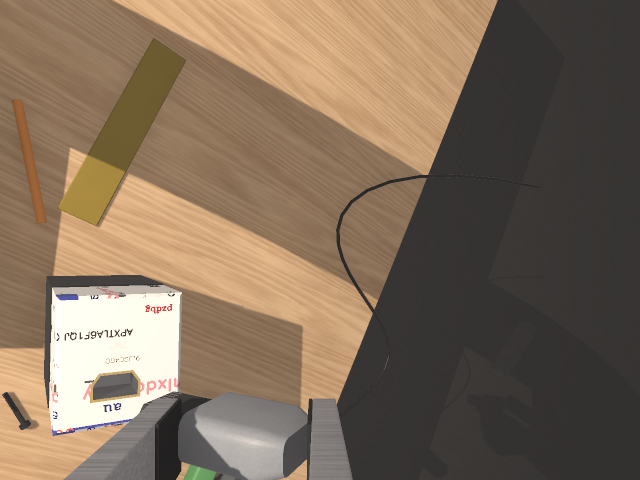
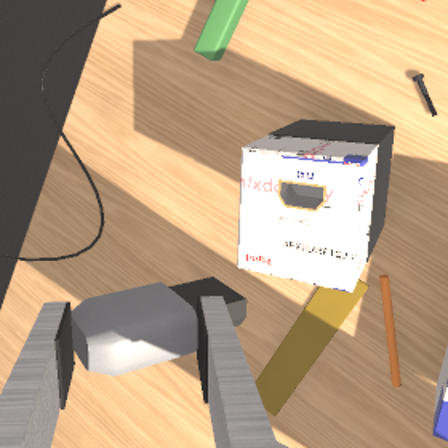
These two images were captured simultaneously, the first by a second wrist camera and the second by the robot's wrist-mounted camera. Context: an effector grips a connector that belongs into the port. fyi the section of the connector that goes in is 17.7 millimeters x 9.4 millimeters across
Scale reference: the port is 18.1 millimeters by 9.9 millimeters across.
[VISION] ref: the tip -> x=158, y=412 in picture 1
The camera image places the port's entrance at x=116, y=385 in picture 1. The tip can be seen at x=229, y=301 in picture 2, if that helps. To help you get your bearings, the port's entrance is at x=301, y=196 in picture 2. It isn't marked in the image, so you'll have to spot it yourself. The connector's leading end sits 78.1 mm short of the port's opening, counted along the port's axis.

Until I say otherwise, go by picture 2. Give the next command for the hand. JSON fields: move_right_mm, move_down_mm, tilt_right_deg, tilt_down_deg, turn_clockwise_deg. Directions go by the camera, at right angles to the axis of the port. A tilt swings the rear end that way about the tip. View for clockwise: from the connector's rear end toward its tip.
{"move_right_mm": 0.0, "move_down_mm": -13.2, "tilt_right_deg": 33, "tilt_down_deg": 0, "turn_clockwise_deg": 2}
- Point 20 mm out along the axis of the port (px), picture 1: x=123, y=399
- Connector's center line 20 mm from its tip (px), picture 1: x=212, y=426
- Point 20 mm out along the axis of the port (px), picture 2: x=287, y=208
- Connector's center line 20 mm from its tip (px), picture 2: x=171, y=316
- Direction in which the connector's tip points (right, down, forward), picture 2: [0.89, -0.10, 0.44]
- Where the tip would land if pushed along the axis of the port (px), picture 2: x=299, y=225
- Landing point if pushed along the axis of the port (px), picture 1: x=116, y=355
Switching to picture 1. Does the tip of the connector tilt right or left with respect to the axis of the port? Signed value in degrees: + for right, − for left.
-33
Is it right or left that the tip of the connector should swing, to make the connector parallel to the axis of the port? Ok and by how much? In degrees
Right, 33 degrees
